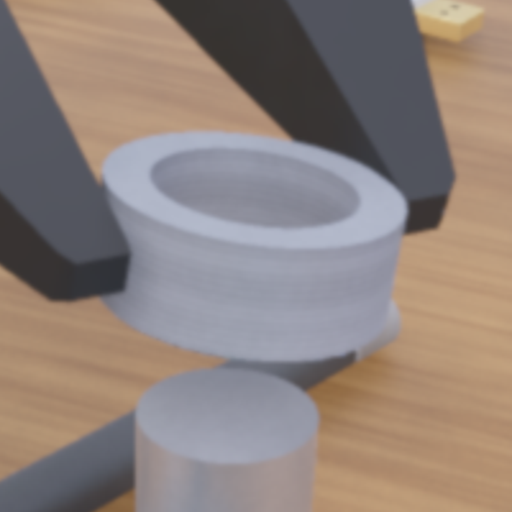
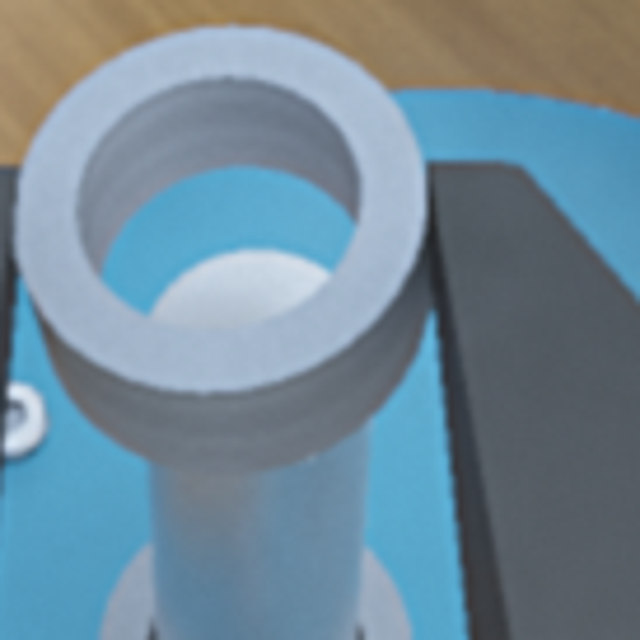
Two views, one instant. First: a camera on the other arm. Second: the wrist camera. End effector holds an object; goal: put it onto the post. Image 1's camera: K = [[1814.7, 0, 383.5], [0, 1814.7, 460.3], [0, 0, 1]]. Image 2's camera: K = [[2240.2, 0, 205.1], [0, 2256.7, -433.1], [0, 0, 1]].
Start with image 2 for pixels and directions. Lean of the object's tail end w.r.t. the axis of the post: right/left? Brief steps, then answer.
Bottom at (235, 286)
10 mm back along its center line: (217, 192)
If it were straight, that would be at (234, 189)
The difference has a component of 17.6 px left
At about 17.28 px/mm, that's 17.6 / 17.28 = 1.0 mm
Its tail end leans asin(1.0 / 10) = 6° that way, so its bottom points right
Answer: Left
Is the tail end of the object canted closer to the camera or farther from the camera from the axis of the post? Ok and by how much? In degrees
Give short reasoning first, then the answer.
If it were straight, the object would be seen about 32° from end-on
It's seen about 32° from end-on
Its tail end leans 32 - 32 = 0°
Answer: 0°
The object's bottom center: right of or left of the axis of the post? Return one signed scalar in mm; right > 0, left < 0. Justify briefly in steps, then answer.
Bottom at (235, 286), post at (258, 355)
Gap along the axis ≈ 10.0 mm
Pushed straight on, it lands at (235, 375)
Its miss has a component of 23.3 px left
Scale that way ≈ 15.66 px/mm
Offset = 23.3 / 15.66 = 1.5 mm
Answer: -1.5
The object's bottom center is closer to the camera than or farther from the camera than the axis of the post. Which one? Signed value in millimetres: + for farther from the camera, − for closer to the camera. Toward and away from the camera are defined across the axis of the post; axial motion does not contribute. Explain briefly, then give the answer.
Image 2: bottom at (235, 286), post at (258, 355)
Image 1: bottom at (241, 296), post at (227, 413)
Let g be the gap along the axis, d the offset away from image 2's camera, and s the offset to the right in image 2
s ≈ -1.5 mm
In image 2 it looks 3.9 mm out along the axis: 0.51 g + 0.86 d + 0.01 s = 3.9
In image 1 it looks 9.5 mm out along the axis: 0.85 g - 0.46 d - 0.25 s = 9.5
Solving: g = 10.0 mm, d = -1.4 mm
Answer: -1.4
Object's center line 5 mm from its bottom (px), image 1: (248, 239)
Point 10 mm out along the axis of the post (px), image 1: (232, 307)
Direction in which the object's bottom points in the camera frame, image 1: [-0.16, 0.87, 0.48]
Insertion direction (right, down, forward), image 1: [-0.08, 0.84, 0.54]
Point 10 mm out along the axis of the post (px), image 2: (259, 267)
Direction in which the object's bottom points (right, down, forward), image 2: [0.11, 0.75, 0.66]
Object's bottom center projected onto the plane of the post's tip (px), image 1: (236, 402)
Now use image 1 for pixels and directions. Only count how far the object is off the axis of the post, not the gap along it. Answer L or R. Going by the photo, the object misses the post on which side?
R
